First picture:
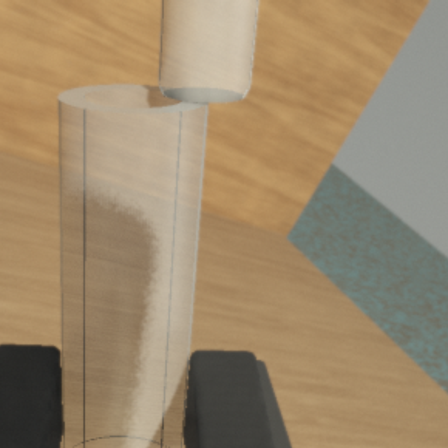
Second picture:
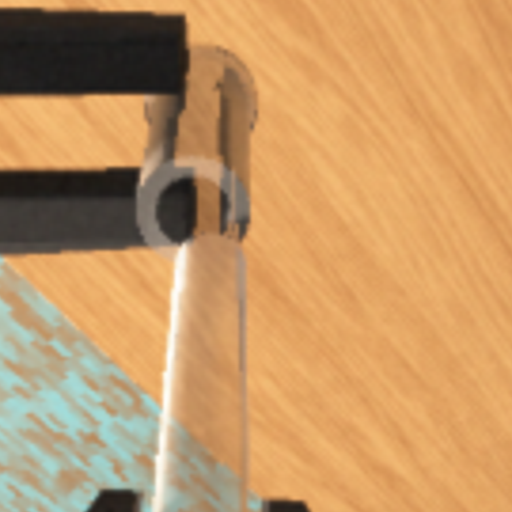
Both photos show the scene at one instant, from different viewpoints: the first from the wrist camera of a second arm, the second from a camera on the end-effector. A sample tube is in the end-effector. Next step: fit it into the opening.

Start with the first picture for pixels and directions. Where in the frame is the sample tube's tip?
(203, 94)
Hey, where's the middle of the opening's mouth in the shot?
(133, 97)
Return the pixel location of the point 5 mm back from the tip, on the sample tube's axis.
(206, 43)
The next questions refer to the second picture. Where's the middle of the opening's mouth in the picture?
(193, 212)
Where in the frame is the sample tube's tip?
(211, 262)
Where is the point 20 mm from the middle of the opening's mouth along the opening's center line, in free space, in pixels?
(189, 270)
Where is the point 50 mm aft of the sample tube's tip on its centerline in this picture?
(203, 439)
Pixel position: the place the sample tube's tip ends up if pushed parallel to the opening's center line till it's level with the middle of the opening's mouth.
(211, 262)
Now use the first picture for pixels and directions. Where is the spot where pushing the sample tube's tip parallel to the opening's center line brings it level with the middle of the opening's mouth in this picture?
(203, 96)
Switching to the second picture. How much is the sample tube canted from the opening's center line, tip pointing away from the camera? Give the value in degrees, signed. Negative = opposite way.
0
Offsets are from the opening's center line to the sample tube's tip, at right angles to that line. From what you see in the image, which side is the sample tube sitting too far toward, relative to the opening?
The right
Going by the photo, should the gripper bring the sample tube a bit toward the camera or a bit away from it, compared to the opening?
A bit toward the camera, 7 mm.
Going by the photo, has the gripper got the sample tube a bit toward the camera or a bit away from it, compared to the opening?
A bit away from the camera, 7 mm.
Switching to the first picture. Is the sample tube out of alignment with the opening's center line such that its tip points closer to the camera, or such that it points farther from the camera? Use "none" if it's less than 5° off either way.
none
